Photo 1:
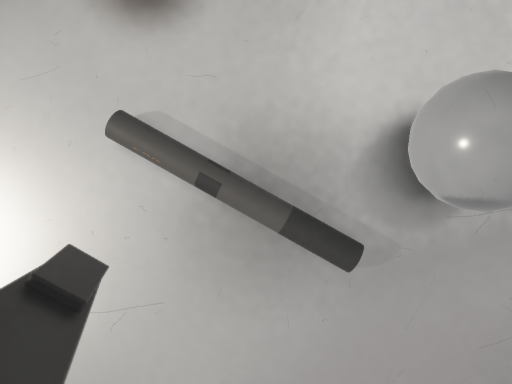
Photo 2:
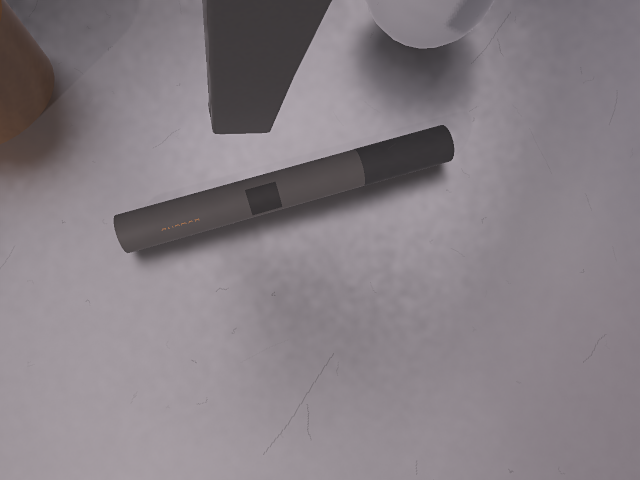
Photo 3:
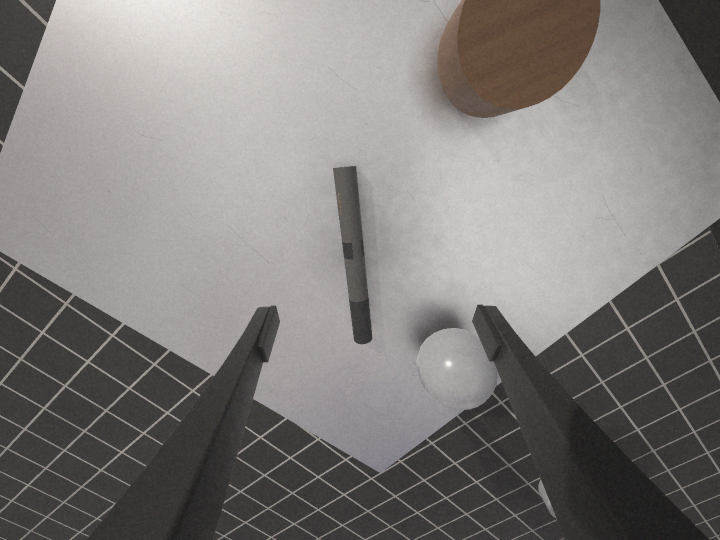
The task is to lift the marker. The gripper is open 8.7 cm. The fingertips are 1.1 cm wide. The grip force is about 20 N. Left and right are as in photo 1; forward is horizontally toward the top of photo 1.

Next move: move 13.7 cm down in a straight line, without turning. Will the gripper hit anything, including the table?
Yes
